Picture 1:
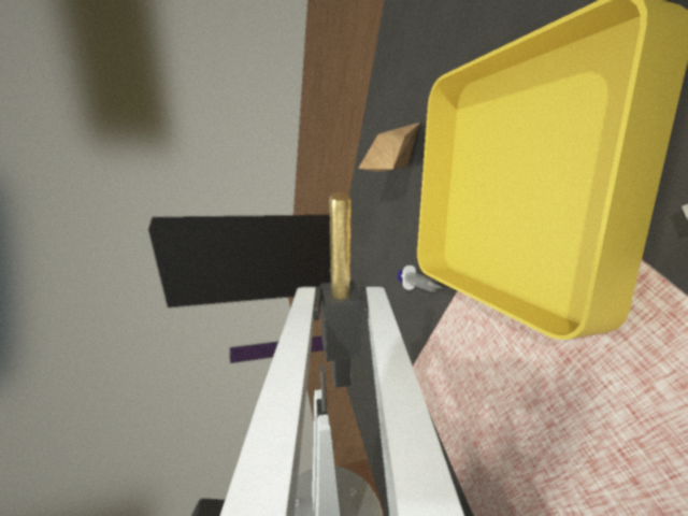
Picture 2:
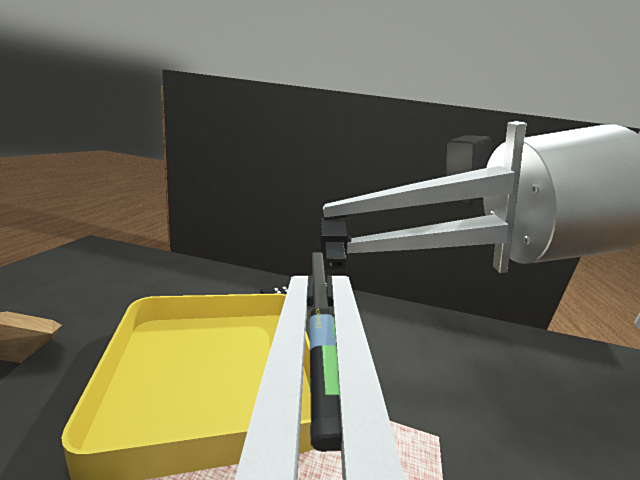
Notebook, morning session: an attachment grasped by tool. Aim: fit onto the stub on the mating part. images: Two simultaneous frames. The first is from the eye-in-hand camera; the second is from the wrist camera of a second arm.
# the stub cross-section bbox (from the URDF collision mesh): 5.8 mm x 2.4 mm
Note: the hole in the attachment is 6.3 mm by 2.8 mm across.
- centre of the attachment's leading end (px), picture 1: [340, 378]
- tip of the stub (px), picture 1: [322, 368]
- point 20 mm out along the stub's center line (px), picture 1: [321, 337]
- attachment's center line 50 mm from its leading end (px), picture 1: [340, 291]
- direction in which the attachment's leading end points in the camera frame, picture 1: [0.00, 0.88, 0.47]
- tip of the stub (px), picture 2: [317, 254]
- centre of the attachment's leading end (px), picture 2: [335, 264]
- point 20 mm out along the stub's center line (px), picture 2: [316, 238]
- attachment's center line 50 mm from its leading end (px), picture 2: [332, 227]
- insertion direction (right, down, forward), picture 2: [0.04, 0.44, -0.90]
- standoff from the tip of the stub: 2 mm
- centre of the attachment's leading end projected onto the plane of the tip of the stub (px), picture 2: [336, 266]
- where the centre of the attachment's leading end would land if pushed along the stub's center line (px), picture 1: [341, 382]

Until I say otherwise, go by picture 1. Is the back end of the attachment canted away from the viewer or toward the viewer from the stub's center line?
toward

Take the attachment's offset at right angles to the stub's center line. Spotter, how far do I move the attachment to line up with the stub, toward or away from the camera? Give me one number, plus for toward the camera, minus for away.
-10 mm

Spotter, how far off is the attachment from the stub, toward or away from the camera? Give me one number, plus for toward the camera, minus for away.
+10 mm

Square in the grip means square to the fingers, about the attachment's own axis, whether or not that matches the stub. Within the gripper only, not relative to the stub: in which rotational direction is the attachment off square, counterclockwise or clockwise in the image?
Counterclockwise

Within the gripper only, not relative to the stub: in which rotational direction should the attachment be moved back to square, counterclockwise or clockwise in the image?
Clockwise

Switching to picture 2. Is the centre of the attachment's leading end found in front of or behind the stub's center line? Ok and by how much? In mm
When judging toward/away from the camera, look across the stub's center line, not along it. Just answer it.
behind, 9 mm

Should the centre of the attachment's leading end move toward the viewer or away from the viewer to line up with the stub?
toward
